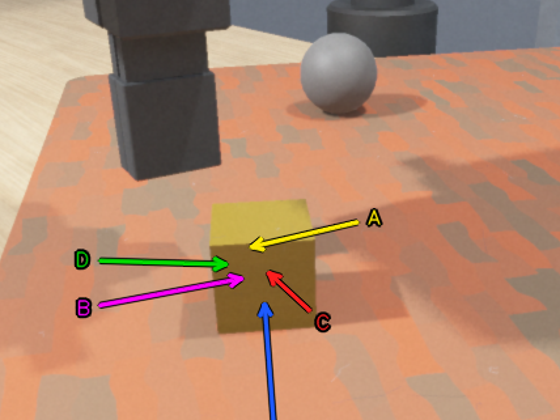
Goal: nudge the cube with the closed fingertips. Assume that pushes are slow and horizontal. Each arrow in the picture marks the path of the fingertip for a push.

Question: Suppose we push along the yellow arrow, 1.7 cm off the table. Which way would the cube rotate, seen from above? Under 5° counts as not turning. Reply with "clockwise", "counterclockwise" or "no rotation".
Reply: counterclockwise

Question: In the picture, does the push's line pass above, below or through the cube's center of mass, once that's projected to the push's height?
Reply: Above it

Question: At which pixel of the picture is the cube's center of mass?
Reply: [263, 264]

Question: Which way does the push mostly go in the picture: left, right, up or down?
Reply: left
